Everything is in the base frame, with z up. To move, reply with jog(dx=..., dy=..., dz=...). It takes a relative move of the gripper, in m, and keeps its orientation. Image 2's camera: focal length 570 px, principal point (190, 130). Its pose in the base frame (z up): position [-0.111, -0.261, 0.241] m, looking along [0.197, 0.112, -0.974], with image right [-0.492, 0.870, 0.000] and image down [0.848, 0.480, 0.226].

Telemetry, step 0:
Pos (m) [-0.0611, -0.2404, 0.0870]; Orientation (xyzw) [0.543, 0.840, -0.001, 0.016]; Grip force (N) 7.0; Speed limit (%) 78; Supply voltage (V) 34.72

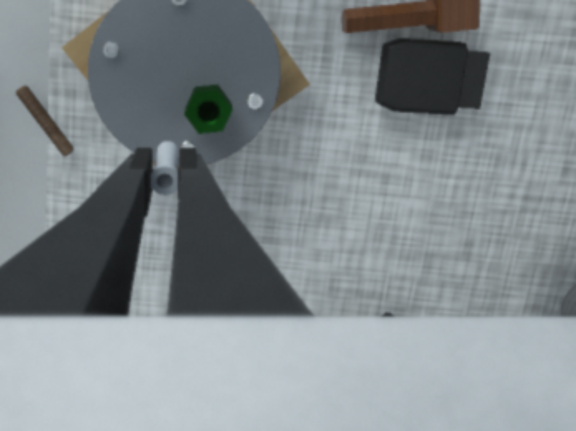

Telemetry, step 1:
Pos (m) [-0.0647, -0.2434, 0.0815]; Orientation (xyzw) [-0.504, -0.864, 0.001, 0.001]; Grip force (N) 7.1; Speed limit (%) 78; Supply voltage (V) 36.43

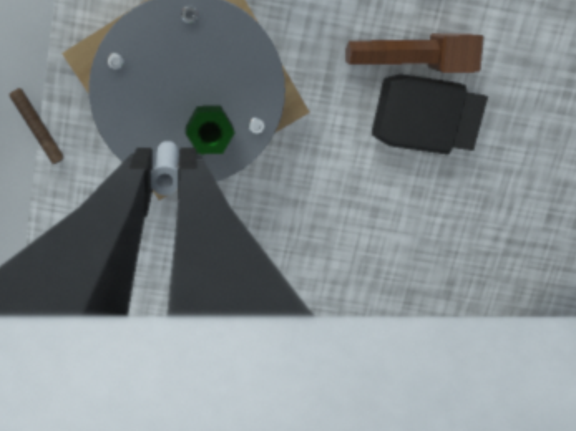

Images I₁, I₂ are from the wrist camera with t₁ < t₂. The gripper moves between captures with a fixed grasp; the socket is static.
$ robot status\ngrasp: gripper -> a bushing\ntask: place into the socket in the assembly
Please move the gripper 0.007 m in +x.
jog(dx=0.0070, dy=0.0000, dz=0.0000)

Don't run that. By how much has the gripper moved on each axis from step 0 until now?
[-0.0036, -0.0030, -0.0055]

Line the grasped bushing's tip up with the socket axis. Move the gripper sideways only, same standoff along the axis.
jog(dx=-0.0082, dy=0.0116, dz=0.0000)
